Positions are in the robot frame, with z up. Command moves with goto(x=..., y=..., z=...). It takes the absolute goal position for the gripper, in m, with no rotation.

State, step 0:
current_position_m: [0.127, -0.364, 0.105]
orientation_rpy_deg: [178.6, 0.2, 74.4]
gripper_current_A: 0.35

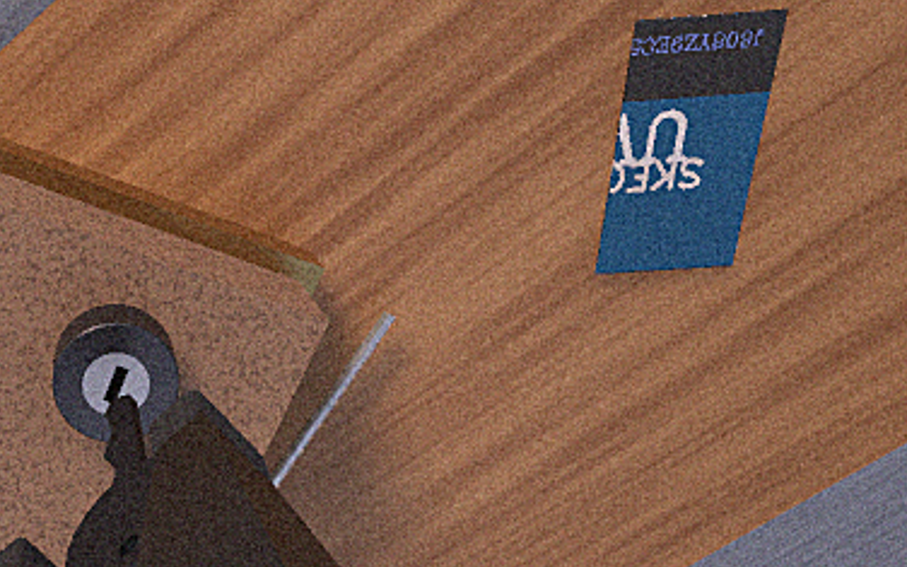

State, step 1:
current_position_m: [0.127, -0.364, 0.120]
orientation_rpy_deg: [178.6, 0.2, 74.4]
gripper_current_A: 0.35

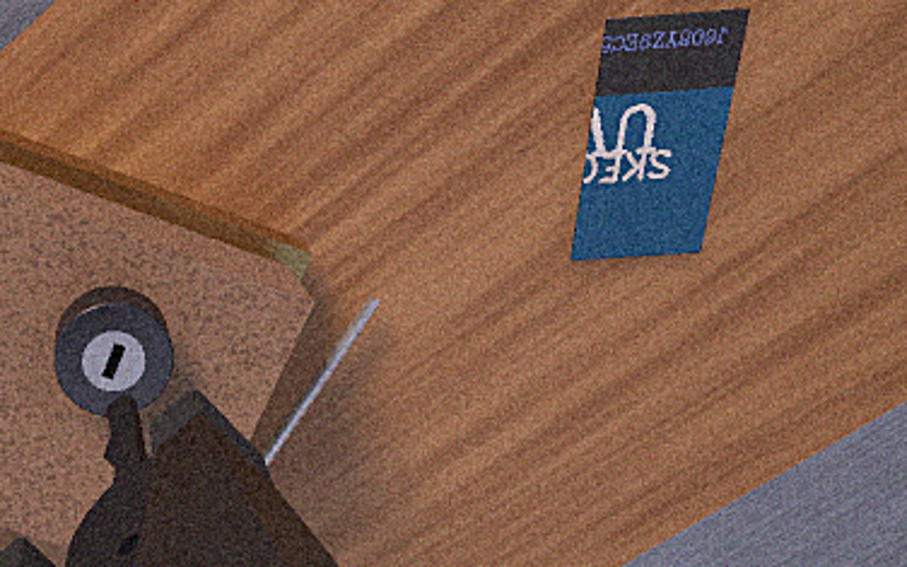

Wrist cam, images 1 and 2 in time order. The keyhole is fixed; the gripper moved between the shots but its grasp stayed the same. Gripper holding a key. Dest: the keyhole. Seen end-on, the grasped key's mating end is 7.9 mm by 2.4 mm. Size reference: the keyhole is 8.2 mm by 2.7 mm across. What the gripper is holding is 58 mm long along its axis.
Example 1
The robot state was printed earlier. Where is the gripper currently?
[0.127, -0.364, 0.120]
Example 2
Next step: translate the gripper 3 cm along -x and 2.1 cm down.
goto(x=0.097, y=-0.364, z=0.099)
